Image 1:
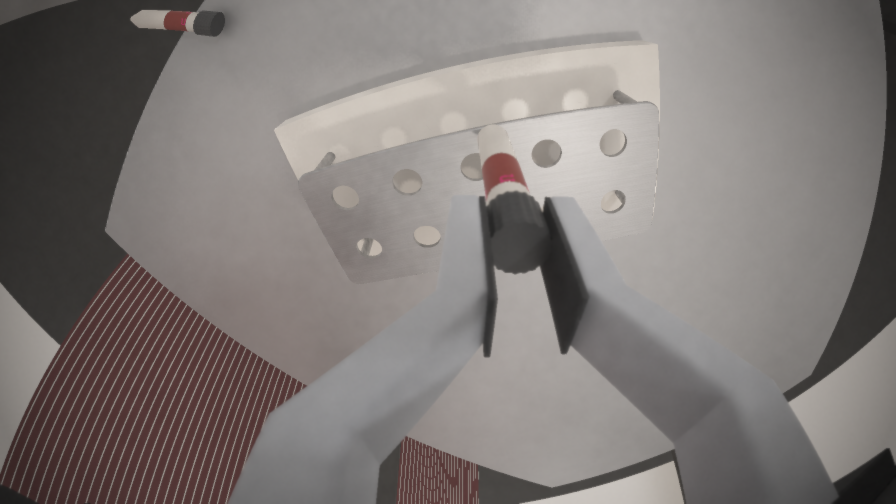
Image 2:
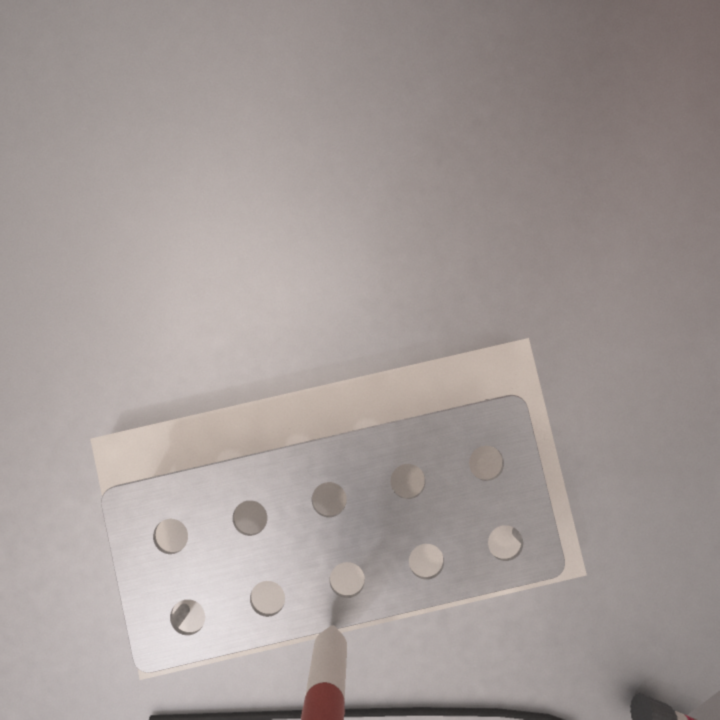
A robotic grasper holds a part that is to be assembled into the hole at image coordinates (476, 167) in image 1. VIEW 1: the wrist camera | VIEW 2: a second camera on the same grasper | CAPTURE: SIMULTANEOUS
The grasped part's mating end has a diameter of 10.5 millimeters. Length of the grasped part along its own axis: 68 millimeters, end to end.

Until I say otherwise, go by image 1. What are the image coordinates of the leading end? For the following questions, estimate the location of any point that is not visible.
(490, 129)

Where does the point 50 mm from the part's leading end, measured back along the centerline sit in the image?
(508, 200)

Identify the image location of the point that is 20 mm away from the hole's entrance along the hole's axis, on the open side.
(479, 192)

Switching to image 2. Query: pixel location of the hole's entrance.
(347, 580)

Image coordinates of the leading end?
(332, 629)

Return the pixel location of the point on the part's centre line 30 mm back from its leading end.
(325, 692)

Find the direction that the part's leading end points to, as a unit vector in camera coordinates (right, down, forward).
[0.00, 0.04, 1.00]

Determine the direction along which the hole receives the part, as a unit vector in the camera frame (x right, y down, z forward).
[0.00, 0.04, 1.00]

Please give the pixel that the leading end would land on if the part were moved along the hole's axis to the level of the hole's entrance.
(332, 627)

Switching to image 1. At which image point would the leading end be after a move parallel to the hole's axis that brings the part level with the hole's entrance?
(490, 128)

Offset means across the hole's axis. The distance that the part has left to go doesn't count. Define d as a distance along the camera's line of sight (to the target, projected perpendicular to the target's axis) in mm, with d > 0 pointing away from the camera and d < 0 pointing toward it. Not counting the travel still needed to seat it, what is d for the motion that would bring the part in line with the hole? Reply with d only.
14.5

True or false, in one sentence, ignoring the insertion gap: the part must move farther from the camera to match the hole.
True, it must move farther from the camera.

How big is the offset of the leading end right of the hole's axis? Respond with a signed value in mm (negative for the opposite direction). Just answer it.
7.7

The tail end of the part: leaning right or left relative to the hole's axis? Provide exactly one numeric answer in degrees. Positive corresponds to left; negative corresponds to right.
0.0
